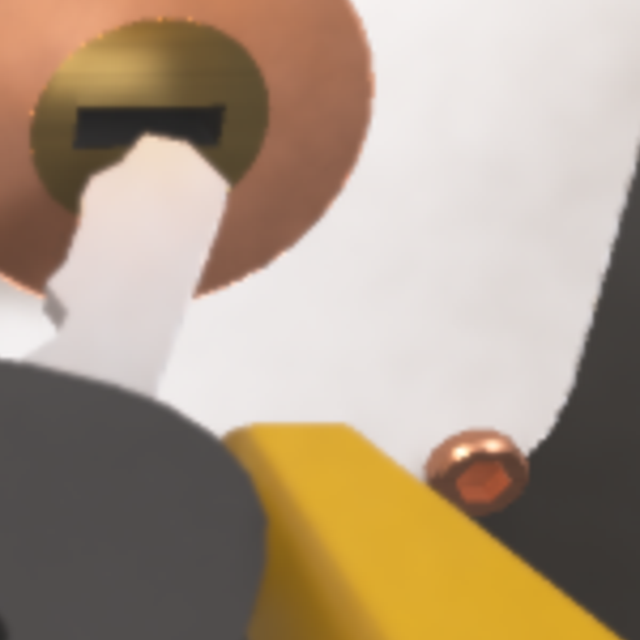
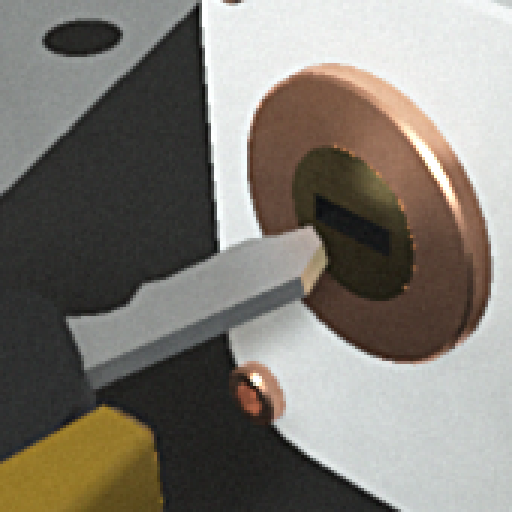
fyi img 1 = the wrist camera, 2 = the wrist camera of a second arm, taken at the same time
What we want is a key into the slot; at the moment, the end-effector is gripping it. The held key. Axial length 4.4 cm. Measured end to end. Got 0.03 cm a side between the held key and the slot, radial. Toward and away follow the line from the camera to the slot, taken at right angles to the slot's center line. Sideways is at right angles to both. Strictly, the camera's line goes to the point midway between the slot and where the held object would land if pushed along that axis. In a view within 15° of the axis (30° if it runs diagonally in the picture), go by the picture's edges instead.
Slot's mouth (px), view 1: (148, 126)
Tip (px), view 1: (164, 153)
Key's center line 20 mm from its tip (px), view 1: (74, 374)
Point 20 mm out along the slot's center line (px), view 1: (244, 283)
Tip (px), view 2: (319, 243)
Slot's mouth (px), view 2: (352, 224)
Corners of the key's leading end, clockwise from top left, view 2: (311, 225), (321, 242), (328, 261), (317, 245)
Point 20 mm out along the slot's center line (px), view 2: (173, 328)
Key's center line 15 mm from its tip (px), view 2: (153, 316)
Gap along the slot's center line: 4 mm
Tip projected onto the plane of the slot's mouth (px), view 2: (352, 225)
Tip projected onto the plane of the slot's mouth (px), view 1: (148, 127)
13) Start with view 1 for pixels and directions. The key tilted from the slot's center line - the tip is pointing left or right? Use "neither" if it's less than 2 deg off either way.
Right
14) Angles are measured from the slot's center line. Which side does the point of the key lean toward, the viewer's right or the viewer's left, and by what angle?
The viewer's right, 29°
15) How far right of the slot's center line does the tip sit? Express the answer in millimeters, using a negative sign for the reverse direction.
0
